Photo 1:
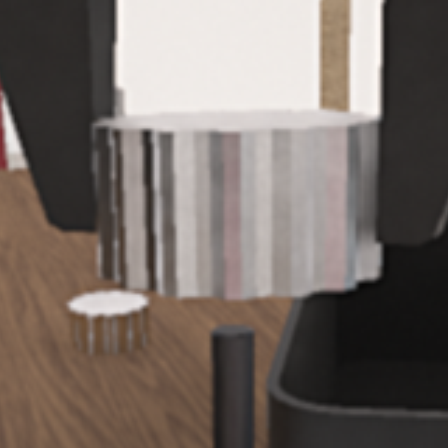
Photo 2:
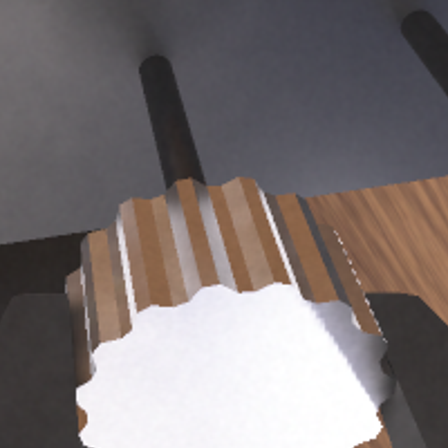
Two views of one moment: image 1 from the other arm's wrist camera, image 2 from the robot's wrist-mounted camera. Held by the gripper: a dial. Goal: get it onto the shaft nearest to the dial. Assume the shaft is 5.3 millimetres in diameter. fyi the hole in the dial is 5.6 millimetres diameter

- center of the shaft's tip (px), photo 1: (232, 329)
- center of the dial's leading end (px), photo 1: (239, 268)
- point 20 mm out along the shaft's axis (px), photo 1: (230, 160)
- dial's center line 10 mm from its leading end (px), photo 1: (238, 185)
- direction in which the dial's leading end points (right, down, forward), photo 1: [0.02, 0.96, 0.27]
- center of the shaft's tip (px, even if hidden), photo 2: (197, 229)
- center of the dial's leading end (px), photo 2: (204, 289)
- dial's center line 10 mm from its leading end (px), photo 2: (219, 349)
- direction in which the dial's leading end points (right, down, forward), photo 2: [0.00, -0.52, 0.85]
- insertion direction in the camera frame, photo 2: [0.00, -0.52, 0.85]
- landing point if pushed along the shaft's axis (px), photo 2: (195, 253)
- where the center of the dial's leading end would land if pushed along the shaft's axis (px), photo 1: (240, 321)
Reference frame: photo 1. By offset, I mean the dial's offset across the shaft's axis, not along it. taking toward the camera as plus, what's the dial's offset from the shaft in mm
-3.8 mm
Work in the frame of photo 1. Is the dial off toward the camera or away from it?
away
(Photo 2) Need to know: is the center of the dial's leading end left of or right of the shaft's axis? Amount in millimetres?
left, 1.0 mm
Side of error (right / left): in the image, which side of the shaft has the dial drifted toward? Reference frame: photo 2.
Left
